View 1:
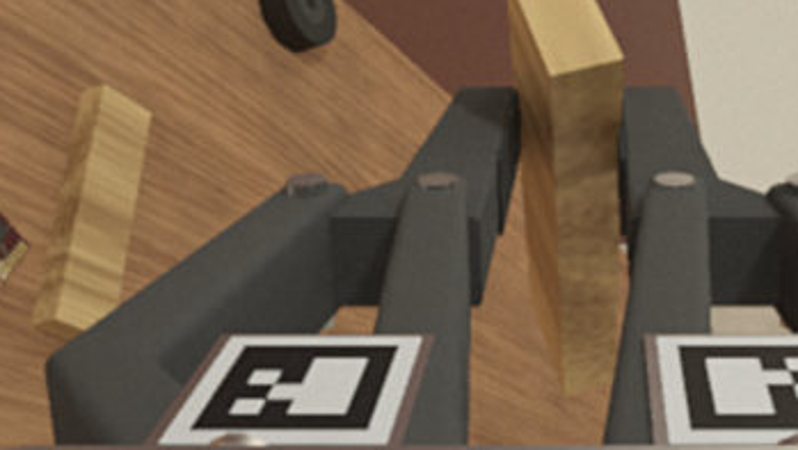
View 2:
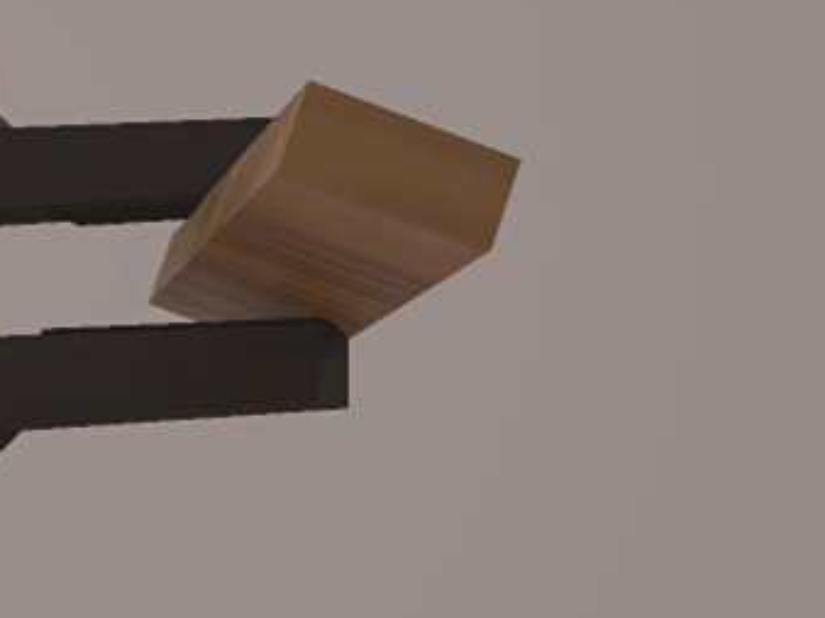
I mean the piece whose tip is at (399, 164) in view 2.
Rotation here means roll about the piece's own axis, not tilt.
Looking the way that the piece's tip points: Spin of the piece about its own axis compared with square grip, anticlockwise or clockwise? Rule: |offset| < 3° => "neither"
Anticlockwise
